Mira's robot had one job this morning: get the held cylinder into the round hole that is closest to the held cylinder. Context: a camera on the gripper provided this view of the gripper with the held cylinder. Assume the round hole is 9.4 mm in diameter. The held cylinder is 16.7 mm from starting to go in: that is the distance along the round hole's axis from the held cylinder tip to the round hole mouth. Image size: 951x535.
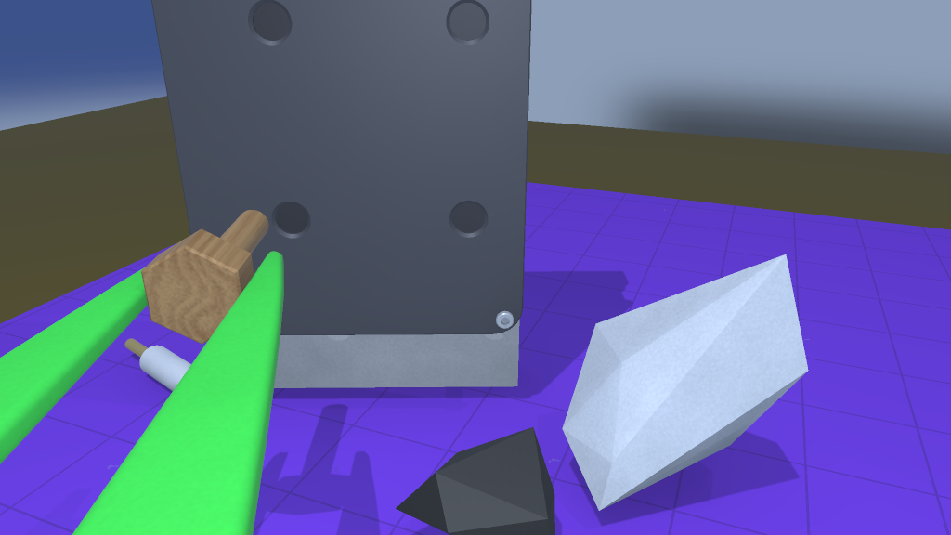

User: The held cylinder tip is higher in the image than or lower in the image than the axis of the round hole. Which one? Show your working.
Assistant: Leading end at [254, 222], round hole at [291, 220]
Gap along the axis ≈ 16.7 mm
Pushed straight in, it lands at [271, 202]
Its miss has a component of 17.5 px toward the top of the picture
Scale that way ≈ 3.36 px/mm
Offset = 17.5 / 3.36 = 5.2 mm
Answer: higher
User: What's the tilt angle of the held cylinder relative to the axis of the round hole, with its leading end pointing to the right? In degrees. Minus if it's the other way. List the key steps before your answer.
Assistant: Leading end at [254, 222]
30 mm back along its center line: [216, 268]
If it were straight, that would be at [216, 268]
The difference has a component of 0.0 px to the left
At about 4.55 px/mm, that's 0.0 / 4.55 = 0.0 mm
Its tail end leans asin(0.0 / 30) = 0° that way
Answer: 0
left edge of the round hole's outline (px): [274, 220]
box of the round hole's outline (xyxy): [274, 204, 307, 235]
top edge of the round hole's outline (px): [289, 204]
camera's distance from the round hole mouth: 20.6 cm
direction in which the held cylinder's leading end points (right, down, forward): [-0.01, -0.38, 0.92]
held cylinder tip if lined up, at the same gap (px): [276, 241]
